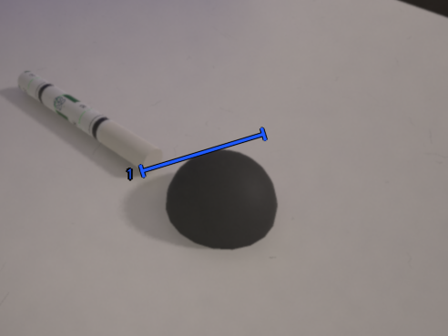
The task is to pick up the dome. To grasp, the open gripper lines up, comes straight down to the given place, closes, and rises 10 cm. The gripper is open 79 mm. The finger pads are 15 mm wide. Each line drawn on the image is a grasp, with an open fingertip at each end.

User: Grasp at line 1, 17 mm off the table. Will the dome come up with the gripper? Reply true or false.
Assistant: false
